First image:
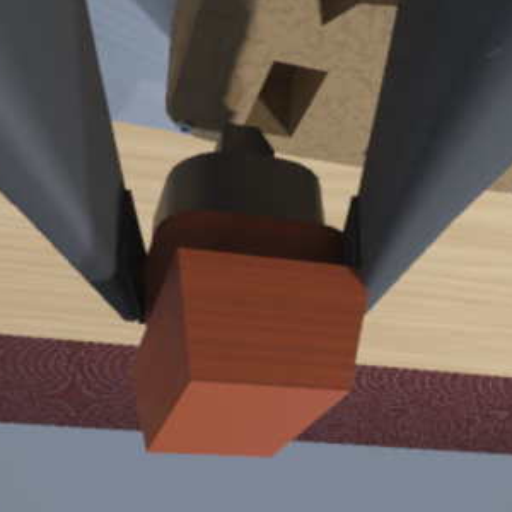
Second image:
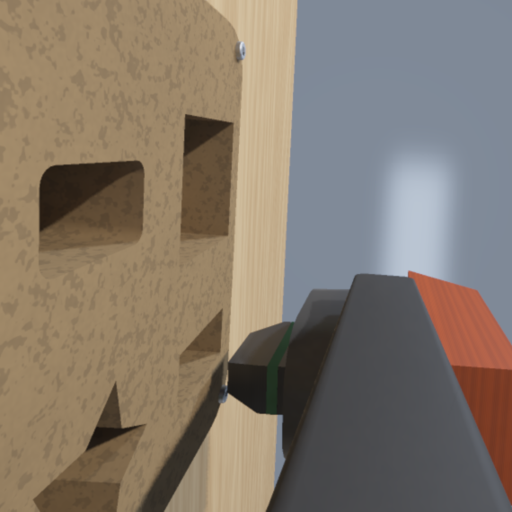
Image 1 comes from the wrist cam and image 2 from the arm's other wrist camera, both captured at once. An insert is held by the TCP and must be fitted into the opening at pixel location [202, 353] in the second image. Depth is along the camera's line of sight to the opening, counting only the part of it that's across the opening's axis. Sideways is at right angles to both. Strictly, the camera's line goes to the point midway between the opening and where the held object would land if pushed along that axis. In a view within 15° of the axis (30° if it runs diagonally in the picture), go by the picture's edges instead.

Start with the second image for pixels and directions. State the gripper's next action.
Tilt the insert's rear end 3° to the far side, pivoting on its leading end. Shift the insert 0.10 cm toward the top of the picture and 1.44 cm to the near side. Then guide it straight in.
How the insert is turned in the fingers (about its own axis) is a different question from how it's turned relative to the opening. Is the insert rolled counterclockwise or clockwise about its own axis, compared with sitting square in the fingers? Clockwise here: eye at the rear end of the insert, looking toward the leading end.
clockwise
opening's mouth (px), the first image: (283, 102)
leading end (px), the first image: (232, 146)
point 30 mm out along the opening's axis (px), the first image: (281, 230)
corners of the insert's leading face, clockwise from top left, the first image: (224, 121), (258, 127), (239, 168), (208, 163)
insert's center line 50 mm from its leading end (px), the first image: (236, 361)
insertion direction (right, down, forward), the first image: [0.01, -0.93, 0.36]
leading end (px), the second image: (239, 360)
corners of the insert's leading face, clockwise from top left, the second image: (249, 332), (249, 359), (227, 392), (227, 362)
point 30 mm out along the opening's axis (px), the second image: (340, 362)
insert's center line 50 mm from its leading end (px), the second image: (440, 372)
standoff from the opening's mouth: 0.47 cm
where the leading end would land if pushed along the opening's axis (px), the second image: (220, 359)
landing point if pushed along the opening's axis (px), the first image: (233, 127)
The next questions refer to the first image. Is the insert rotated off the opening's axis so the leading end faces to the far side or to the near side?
far side
